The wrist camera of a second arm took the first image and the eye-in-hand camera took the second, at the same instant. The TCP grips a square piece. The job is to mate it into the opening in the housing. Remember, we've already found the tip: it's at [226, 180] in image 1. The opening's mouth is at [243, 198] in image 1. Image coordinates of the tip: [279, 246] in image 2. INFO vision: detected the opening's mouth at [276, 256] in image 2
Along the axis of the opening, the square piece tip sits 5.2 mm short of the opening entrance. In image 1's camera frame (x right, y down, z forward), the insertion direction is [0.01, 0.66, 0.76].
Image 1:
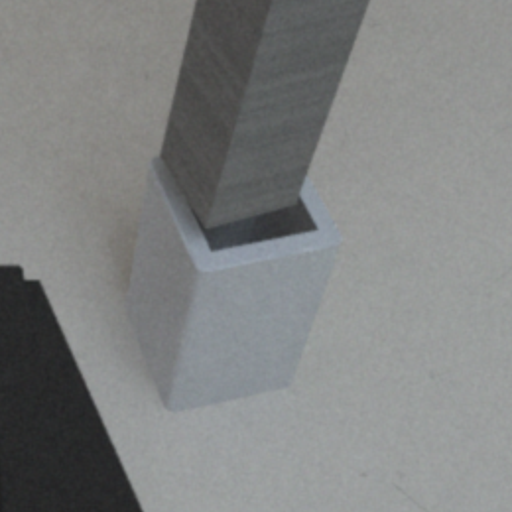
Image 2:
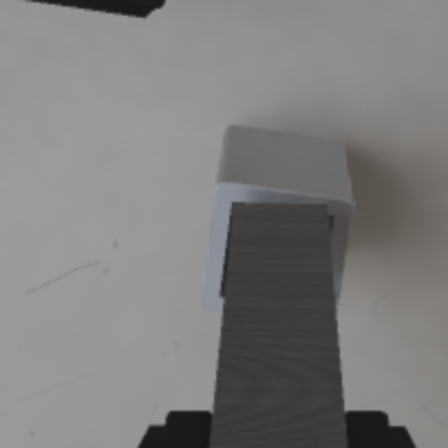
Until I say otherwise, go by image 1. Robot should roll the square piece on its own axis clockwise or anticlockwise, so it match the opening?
clockwise
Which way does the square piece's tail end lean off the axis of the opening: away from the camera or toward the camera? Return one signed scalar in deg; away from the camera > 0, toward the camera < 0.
2
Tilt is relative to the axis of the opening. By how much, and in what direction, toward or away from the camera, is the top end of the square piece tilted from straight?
2° away from the camera
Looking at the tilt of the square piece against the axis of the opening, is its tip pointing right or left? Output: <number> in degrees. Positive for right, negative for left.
-2
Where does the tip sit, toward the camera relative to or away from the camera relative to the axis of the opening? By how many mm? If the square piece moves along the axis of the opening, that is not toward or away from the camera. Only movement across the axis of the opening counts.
Toward, 1.8 mm
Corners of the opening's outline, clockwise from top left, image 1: [171, 167], [273, 147], [318, 230], [211, 251]
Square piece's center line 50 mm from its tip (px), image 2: [277, 391]
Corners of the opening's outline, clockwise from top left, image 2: [231, 201], [334, 215], [319, 310], [219, 297]
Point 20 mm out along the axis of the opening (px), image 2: [275, 300]
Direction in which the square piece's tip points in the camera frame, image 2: [0.00, -0.42, 0.91]
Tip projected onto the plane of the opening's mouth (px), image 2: [279, 236]
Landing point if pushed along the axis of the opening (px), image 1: [221, 202]
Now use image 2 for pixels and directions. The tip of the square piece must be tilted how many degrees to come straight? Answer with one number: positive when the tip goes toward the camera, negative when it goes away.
-3°
